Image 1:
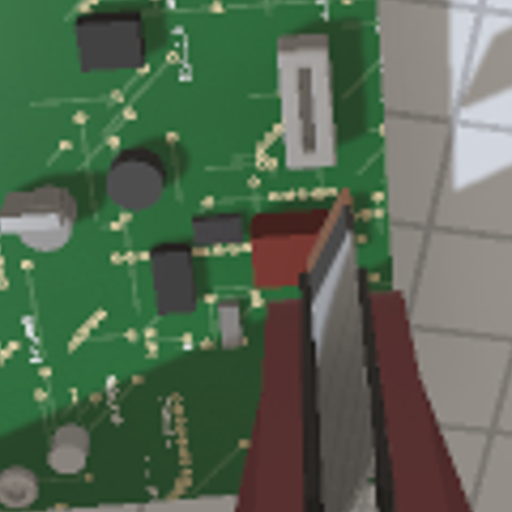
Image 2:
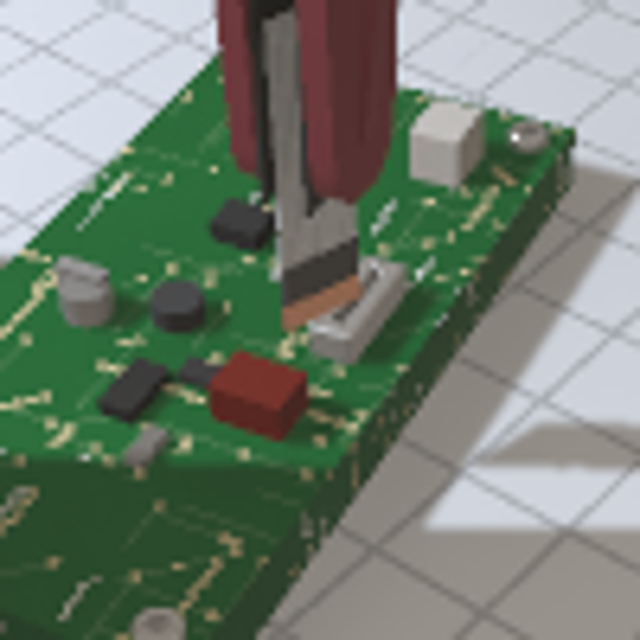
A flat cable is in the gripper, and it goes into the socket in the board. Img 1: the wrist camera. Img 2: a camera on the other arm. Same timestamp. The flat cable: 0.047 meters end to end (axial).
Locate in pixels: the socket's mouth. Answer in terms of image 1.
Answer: (307, 111)
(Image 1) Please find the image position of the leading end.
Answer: (328, 225)
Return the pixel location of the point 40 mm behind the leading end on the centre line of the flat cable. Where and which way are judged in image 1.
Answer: (346, 453)
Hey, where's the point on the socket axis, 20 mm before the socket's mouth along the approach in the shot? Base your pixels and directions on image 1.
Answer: (311, 193)
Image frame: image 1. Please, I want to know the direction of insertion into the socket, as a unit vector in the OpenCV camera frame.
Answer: [-0.05, -0.34, 0.94]
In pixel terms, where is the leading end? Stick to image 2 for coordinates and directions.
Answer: (322, 312)
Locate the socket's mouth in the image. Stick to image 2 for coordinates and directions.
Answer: (358, 294)
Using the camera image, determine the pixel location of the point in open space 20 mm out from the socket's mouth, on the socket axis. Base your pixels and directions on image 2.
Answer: (351, 177)
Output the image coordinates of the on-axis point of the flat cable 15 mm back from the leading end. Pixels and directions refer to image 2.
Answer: (316, 221)
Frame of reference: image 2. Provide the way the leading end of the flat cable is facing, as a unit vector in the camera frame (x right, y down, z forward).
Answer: [0.04, 0.86, 0.50]
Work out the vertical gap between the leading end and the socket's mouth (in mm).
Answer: 7.2 mm
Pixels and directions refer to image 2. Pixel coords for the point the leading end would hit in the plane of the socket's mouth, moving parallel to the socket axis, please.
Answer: (325, 353)
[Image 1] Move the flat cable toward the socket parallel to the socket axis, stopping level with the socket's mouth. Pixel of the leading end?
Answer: (326, 195)
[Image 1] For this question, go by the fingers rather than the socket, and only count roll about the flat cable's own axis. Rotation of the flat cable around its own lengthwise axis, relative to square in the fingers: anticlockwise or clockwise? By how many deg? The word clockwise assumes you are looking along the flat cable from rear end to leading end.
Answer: clockwise, 27°
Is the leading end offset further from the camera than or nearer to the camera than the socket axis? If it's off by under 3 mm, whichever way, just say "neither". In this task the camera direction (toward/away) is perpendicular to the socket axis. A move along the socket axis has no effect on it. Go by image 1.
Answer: further
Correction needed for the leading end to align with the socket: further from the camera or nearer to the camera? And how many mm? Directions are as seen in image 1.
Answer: nearer, 12.6 mm
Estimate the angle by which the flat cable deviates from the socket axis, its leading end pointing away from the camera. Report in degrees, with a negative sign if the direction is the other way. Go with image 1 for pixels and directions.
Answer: 1
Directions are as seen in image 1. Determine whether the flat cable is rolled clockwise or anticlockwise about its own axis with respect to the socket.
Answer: clockwise
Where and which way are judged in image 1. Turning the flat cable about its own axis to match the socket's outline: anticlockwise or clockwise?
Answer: anticlockwise
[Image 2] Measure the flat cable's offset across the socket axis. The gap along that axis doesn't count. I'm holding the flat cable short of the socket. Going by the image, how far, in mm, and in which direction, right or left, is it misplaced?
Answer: 4.9 mm, left
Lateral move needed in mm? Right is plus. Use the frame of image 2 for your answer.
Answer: 4.9 mm
